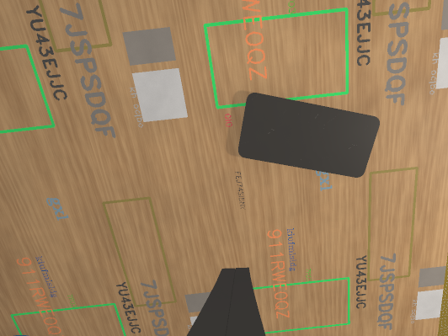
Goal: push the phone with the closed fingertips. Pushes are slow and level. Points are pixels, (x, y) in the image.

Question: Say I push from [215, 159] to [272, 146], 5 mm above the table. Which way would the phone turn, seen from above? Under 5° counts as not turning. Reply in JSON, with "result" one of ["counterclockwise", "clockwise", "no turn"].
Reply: {"result": "no turn"}
